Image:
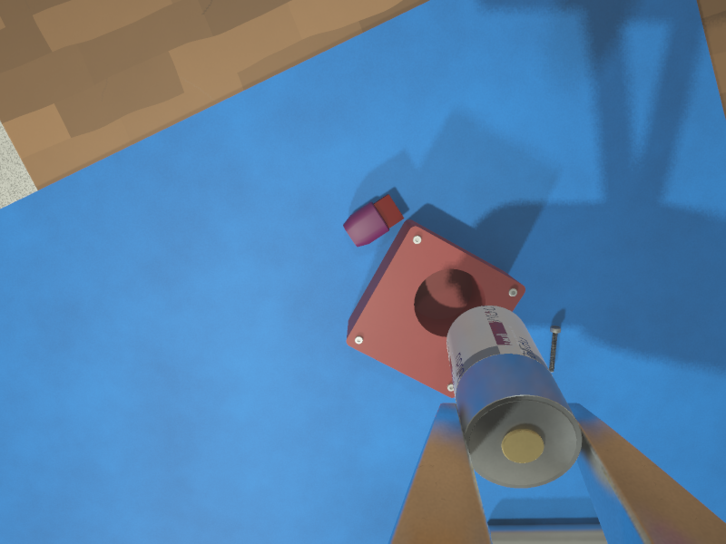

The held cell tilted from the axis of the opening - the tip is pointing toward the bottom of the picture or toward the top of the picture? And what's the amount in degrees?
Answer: Up, 7°
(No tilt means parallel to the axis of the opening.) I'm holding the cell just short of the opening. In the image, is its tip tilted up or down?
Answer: Up
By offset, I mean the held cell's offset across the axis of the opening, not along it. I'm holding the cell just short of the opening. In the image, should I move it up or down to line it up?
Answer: up
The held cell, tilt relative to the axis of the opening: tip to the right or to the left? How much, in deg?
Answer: Right, 5°
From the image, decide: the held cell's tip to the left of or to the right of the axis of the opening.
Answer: Right
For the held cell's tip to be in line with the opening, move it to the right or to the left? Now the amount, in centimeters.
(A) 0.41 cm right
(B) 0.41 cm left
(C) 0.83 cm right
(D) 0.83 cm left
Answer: D
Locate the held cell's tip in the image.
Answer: (486, 341)
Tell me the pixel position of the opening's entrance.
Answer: (449, 303)
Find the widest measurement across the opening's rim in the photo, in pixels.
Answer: 72 px
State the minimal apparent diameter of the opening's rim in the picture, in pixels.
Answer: 67 px
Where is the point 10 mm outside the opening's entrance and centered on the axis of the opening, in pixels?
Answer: (453, 309)
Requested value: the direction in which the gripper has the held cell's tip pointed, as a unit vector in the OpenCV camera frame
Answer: [0.10, -0.34, 0.94]
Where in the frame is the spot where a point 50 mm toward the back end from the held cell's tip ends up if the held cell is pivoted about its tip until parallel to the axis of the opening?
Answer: (531, 403)
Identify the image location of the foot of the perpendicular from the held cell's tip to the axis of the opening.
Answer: (467, 331)
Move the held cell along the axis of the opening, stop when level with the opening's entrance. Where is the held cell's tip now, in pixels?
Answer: (465, 312)
